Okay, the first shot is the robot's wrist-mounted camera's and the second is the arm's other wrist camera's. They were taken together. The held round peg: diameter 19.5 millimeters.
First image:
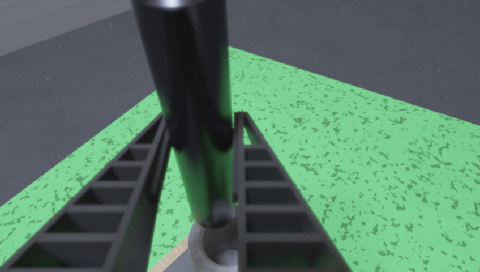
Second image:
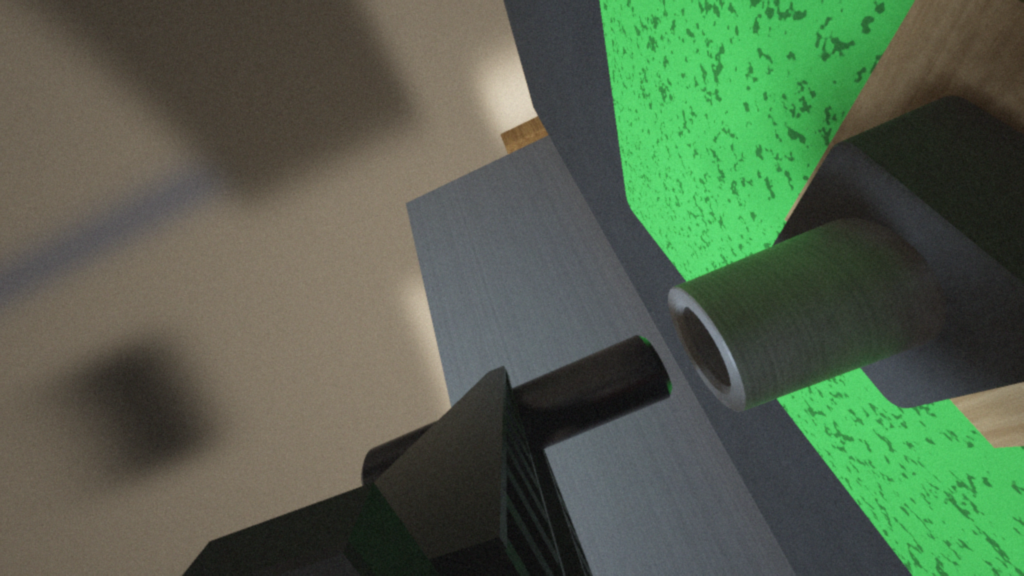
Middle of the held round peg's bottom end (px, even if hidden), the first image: x=214, y=209
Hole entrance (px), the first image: x=227, y=237
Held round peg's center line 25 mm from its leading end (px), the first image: x=208, y=175
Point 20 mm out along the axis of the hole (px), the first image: x=225, y=214
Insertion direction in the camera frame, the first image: [0.01, 0.69, 0.72]
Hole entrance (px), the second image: x=700, y=347
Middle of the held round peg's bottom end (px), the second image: x=657, y=363
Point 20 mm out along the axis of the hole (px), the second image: x=628, y=375
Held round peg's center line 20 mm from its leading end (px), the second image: x=593, y=390
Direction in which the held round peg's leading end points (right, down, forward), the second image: [0.91, -0.41, -0.09]
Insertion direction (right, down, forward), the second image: [0.91, -0.40, -0.11]
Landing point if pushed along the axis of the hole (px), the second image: x=691, y=349
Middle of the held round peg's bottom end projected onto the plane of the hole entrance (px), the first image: x=216, y=220
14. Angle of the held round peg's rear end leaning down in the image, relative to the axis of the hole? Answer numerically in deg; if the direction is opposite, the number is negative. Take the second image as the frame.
1
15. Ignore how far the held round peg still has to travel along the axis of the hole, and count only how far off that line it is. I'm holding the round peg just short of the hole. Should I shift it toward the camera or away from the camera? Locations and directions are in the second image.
I should shift it toward the camera.
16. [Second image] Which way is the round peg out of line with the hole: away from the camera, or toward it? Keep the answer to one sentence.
It is out of line away from the camera.
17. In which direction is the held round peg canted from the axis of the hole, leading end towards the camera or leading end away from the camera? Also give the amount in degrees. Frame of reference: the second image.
1° away
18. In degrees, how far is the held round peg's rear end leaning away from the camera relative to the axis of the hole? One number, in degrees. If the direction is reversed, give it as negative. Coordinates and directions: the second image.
-1
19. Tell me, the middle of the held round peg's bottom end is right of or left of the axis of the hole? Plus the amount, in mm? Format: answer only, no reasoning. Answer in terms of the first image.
4.1 mm left
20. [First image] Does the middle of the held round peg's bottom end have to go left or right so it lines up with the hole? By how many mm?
4.1 mm right
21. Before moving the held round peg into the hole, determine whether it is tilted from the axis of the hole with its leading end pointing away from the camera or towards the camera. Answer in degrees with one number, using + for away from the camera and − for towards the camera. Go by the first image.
1
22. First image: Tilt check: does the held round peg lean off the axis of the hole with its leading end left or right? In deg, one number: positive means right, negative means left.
1
